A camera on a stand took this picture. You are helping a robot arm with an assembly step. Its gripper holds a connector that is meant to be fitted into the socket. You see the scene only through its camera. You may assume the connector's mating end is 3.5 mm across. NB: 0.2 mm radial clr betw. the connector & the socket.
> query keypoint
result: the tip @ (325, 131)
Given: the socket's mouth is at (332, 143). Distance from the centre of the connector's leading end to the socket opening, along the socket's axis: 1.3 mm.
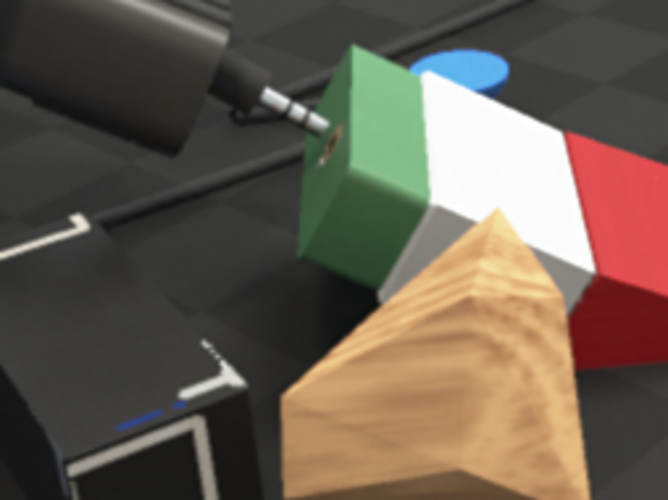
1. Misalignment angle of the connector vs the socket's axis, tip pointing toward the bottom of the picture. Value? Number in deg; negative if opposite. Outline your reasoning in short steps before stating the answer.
Tip at (325, 131)
20 mm back along its center line: (229, 77)
If it were straight, that would be at (224, 86)
The difference has a component of 9.9 px toward the top of the picture
At about 5.64 px/mm, that's 9.9 / 5.64 = 1.8 mm
Its back end leans asin(1.8 / 20) = 5° that way, so its tip points toward the bottom of the picture
Final answer: +5
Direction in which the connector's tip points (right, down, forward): [0.84, 0.48, 0.26]
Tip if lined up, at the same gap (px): (326, 140)
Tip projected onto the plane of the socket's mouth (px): (332, 134)
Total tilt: 5°
